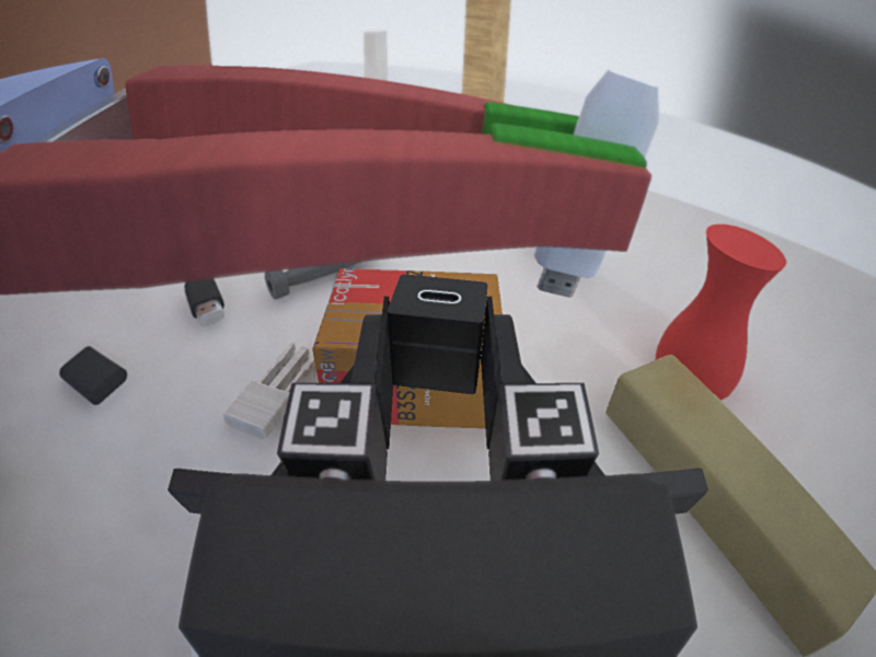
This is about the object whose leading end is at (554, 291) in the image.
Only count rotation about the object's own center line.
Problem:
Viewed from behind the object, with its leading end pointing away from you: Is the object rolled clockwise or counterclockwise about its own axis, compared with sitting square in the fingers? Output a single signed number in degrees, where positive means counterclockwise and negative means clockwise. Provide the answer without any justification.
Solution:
-6
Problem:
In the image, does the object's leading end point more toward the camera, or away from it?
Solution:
away
